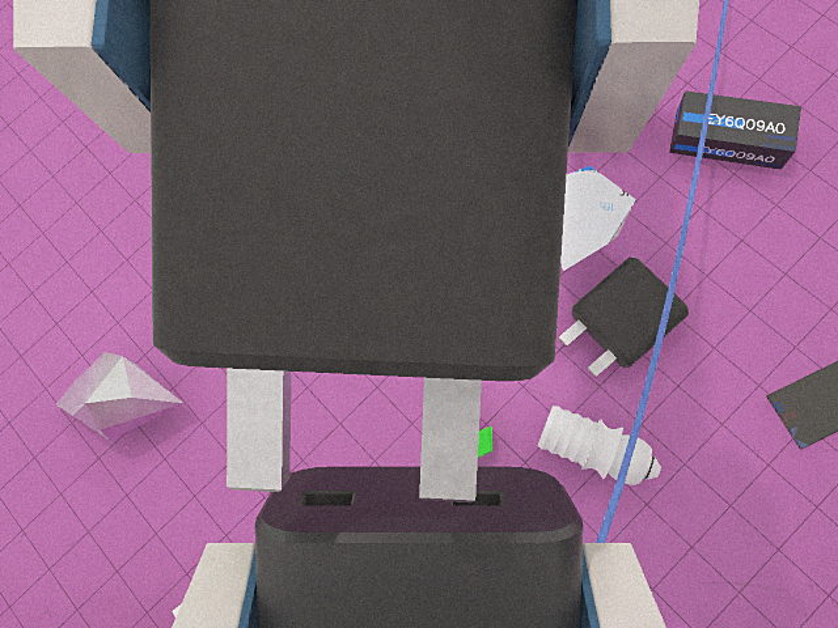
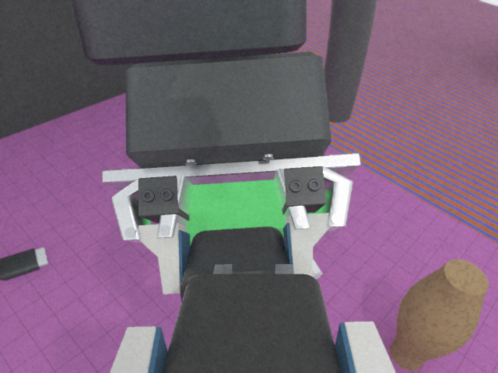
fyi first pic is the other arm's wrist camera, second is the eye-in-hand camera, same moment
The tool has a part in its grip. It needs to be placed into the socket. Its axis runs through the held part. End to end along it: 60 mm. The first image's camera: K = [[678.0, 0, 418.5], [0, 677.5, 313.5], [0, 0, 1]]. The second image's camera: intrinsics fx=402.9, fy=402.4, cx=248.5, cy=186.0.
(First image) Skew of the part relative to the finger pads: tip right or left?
Left

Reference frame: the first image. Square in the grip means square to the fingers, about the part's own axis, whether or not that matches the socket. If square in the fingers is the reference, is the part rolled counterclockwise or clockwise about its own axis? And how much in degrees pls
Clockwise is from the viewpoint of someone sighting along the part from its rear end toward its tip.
0 degrees

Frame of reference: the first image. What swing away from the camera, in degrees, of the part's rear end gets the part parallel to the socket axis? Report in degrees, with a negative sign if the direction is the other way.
0

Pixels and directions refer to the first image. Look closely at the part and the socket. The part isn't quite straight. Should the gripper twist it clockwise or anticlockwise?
anticlockwise

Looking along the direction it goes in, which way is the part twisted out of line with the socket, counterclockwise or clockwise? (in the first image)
It's twisted 3° clockwise out of line.

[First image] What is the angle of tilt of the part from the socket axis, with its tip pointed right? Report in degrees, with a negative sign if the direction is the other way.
-2

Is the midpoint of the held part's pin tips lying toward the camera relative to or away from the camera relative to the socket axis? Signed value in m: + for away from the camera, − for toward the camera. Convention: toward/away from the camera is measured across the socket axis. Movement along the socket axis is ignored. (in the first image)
-0.0195

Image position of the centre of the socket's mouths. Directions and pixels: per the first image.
(402,497)

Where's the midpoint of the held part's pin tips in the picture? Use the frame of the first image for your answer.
(352,491)

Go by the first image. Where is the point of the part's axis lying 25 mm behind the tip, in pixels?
(358,276)

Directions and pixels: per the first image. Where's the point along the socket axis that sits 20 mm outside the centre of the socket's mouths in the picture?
(401,364)

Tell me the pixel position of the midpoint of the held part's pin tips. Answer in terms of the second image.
(253,268)

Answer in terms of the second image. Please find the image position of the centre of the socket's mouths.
(243,299)

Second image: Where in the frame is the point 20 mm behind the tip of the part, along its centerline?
(253,302)

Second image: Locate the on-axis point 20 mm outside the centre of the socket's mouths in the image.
(243,333)

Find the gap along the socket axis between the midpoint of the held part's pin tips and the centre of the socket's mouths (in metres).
0.0089

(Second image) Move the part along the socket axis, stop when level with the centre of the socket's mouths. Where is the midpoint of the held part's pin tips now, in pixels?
(253,255)

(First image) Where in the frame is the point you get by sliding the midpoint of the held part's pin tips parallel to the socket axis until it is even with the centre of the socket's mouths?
(353,564)

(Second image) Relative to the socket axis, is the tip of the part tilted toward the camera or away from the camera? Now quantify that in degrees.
0 degrees

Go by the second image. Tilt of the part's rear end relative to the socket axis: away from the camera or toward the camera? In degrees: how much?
0 degrees
